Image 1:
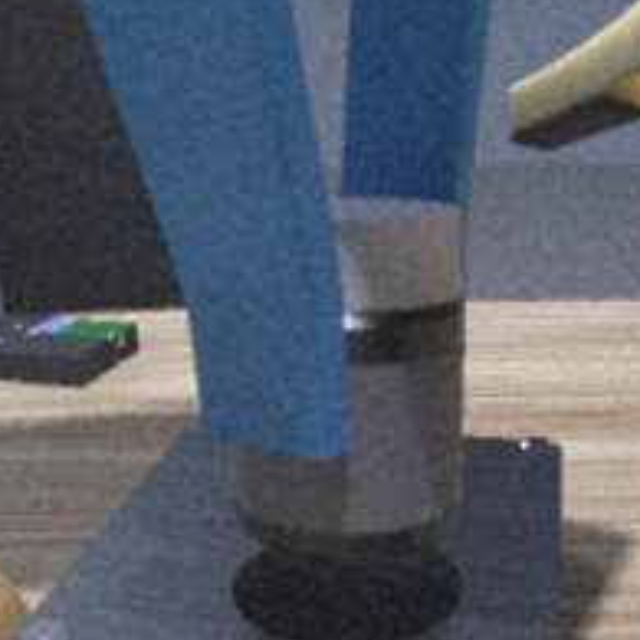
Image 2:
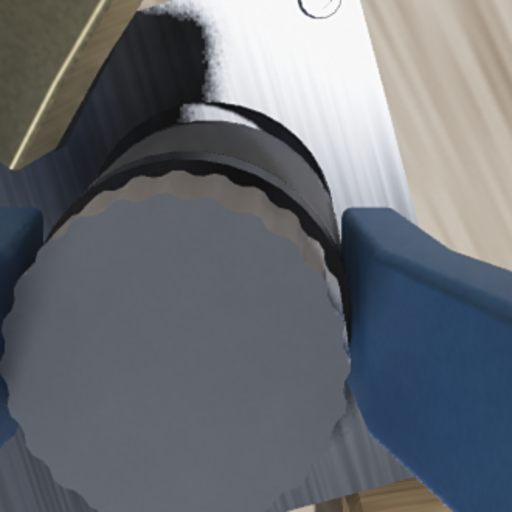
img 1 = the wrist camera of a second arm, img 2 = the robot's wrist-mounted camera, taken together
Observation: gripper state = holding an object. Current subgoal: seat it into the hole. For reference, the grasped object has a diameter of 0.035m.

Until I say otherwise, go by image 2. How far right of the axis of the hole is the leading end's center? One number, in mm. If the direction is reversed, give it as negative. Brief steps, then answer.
Leading end at (212, 242), hole at (210, 225)
Gap along the axis ≈ 11.0 mm
Pushed straight in, it lands at (211, 225)
Its miss has a component of 0.4 px right
Scale that way ≈ 6.68 px/mm
Offset = 0.4 / 6.68 = 0.1 mm
=> 0.1
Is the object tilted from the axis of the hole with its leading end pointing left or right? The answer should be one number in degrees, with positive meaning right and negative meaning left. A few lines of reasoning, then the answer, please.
Leading end at (212, 242)
30 mm back along its center line: (191, 308)
If it were straight, that would be at (217, 303)
The difference has a component of 26.4 px left
At about 9.01 px/mm, that's 26.4 / 9.01 = 2.9 mm
Its rear end leans asin(2.9 / 30) = 6° that way, so its leading end points right
=> 6
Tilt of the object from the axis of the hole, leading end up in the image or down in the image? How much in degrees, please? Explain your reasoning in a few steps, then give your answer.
Leading end at (212, 242)
30 mm back along its center line: (191, 308)
If it were straight, that would be at (217, 303)
The difference has a component of 5.1 px down in the image
At about 8.73 px/mm, that's 5.1 / 8.73 = 0.6 mm
Its rear end leans asin(0.6 / 30) = 1° that way, so its leading end points up in the image
=> 1 degree up
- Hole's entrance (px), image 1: (347, 584)
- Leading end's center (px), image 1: (345, 522)
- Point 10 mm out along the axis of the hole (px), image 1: (346, 528)
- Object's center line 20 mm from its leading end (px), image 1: (346, 397)
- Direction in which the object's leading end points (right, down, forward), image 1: [0.05, 0.94, 0.33]
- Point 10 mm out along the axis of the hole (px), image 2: (211, 240)
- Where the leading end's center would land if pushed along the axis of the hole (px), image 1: (346, 584)
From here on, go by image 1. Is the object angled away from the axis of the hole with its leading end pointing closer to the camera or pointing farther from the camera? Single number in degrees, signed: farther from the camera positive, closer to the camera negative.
-5
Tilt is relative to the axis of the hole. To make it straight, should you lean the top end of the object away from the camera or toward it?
toward
